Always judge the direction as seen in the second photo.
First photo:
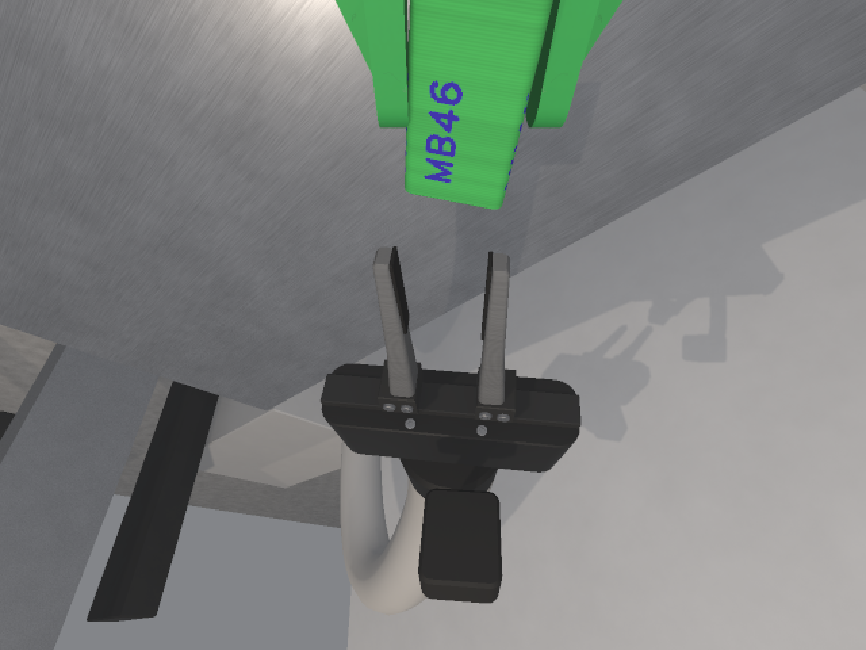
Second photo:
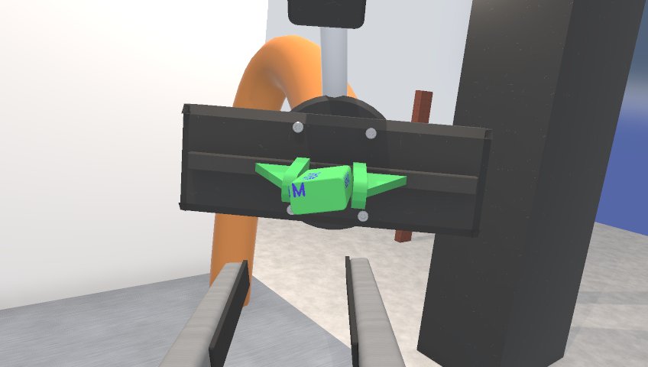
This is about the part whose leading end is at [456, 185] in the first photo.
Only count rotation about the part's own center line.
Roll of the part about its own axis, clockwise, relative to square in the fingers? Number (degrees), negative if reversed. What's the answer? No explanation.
-12
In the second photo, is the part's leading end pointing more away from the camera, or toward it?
toward
